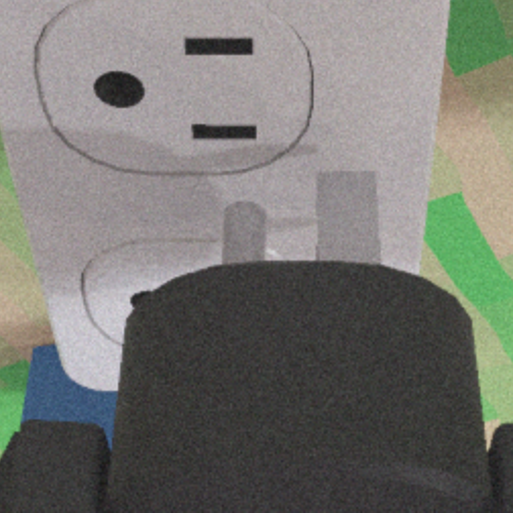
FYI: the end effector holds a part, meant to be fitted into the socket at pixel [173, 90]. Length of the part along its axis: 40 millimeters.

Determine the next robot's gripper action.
Shift the part 0.0142 m left and 0.0129 m closer to the camera. Then slide it straight in.
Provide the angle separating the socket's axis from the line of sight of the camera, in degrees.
44°
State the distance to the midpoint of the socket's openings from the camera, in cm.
12.6 cm
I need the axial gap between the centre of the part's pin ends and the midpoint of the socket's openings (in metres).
0.0052 m
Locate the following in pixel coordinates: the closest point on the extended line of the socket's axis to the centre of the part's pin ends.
(169, 124)
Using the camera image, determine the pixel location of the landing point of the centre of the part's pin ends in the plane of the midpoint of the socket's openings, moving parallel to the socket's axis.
(298, 177)
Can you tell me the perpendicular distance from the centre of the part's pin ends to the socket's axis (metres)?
0.0192 m
